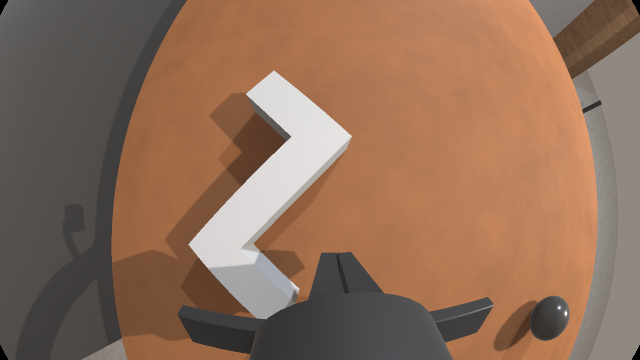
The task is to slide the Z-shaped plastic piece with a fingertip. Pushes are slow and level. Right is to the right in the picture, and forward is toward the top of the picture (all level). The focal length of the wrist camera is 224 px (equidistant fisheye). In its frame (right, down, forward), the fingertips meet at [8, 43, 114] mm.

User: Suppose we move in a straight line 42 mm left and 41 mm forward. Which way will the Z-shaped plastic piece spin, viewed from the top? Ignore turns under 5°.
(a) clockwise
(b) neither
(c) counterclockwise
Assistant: b

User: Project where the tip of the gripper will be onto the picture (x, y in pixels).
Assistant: [259, 184]

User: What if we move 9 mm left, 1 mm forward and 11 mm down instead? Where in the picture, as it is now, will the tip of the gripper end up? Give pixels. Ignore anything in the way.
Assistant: [318, 255]

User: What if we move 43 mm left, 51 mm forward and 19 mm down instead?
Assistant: [266, 173]

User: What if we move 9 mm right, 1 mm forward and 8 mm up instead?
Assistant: [355, 261]
